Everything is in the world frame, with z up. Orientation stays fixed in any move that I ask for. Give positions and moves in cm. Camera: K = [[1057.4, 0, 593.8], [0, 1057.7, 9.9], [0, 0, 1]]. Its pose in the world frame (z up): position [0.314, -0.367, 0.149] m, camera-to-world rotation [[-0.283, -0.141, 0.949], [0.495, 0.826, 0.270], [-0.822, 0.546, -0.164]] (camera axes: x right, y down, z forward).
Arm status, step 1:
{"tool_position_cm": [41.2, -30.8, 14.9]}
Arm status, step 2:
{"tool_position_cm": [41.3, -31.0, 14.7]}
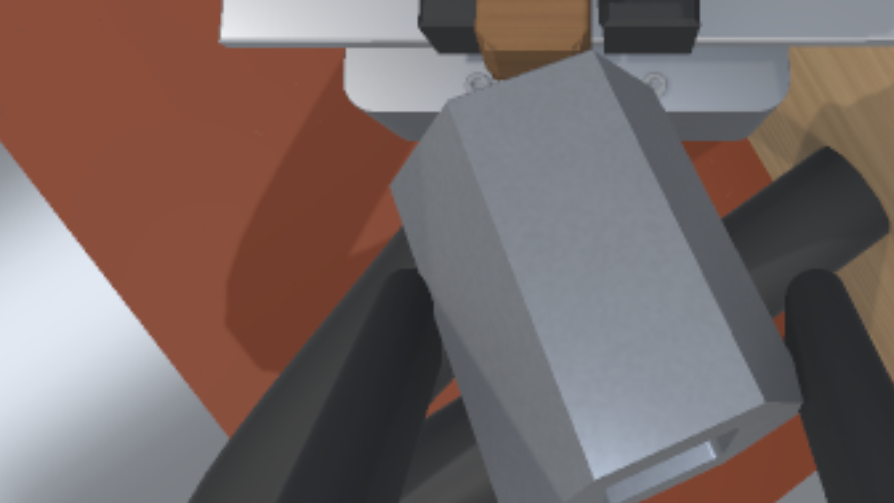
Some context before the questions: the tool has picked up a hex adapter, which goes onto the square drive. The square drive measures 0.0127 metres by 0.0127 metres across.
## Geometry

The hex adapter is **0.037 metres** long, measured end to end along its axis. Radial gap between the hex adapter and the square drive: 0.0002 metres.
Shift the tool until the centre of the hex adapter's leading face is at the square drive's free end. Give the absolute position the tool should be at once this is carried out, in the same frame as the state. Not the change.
[41.8, -31.4, 14.2]
